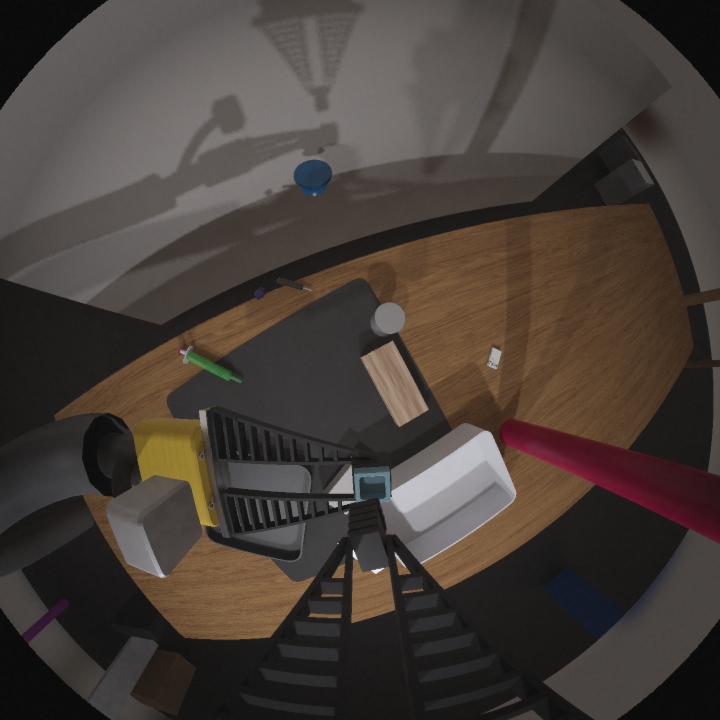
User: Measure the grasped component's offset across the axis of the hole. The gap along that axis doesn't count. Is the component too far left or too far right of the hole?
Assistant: left

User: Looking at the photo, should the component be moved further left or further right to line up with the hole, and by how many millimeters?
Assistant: Further right, 3 mm

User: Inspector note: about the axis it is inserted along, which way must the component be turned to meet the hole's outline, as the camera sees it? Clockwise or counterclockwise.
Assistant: clockwise

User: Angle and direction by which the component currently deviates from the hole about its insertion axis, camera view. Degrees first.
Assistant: 12° counterclockwise

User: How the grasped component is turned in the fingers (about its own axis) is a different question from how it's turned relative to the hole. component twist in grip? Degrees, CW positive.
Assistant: -12°
